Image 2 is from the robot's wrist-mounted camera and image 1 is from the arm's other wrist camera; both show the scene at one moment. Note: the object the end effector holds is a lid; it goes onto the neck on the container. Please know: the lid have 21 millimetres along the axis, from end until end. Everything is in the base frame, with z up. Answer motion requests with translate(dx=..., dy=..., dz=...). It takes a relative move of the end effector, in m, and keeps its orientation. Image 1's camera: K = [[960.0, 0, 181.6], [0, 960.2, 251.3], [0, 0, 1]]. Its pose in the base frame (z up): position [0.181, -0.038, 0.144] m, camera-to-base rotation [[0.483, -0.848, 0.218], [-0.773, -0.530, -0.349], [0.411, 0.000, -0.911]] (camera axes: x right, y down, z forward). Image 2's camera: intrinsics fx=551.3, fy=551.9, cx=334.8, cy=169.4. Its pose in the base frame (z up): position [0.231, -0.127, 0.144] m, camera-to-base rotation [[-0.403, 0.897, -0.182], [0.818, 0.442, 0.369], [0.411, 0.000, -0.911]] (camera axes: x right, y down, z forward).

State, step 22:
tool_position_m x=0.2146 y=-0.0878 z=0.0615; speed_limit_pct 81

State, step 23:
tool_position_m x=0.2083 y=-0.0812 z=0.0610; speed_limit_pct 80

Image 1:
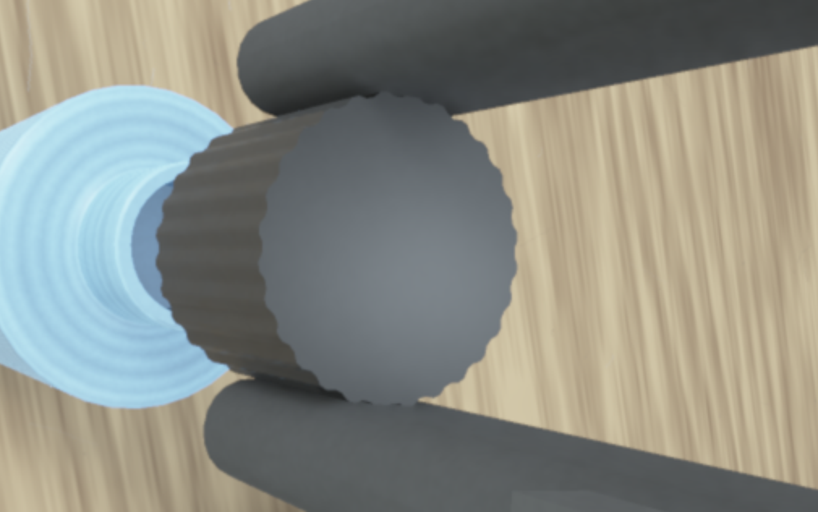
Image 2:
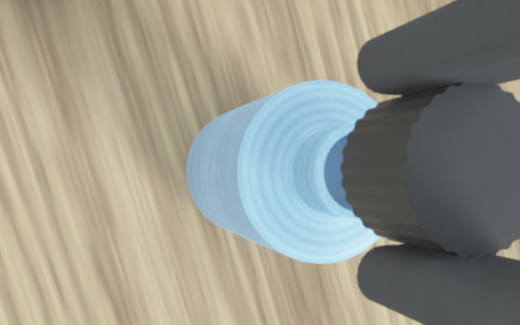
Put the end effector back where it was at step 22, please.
translate(dx=0.0063, dy=-0.0066, dz=0.0005)

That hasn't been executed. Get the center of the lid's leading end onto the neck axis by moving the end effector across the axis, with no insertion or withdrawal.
translate(dx=0.0004, dy=0.0003, dz=0.0000)

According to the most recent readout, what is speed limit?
80%

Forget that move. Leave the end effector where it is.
translate(dx=0.0000, dy=0.0000, dz=0.0000)
